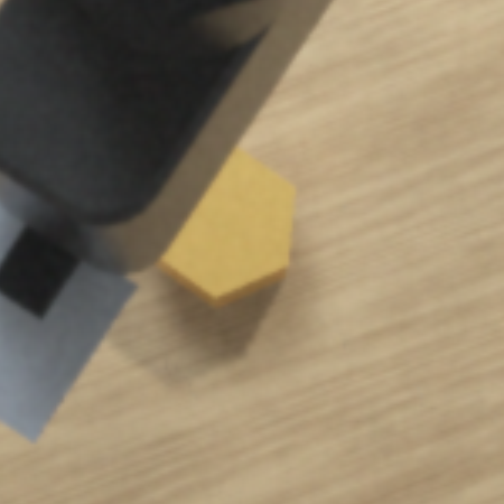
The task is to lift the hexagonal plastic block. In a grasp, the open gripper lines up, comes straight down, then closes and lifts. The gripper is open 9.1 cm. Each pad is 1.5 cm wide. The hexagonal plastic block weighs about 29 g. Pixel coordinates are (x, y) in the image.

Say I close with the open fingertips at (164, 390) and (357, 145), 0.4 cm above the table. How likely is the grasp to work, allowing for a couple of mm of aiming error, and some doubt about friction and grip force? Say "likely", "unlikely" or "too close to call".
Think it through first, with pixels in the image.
Way in: clear.
The fingers overlap it by 2.1 cm from their tips.
Width at the pads: 3.8 cm
Once gripped, the pads press on it head-on.
Weight: about 29 g
Center of mass: (223, 226), 1.5 cm horizontally from the middle of where it's gripped
The pads can hold that.
Answer: likely
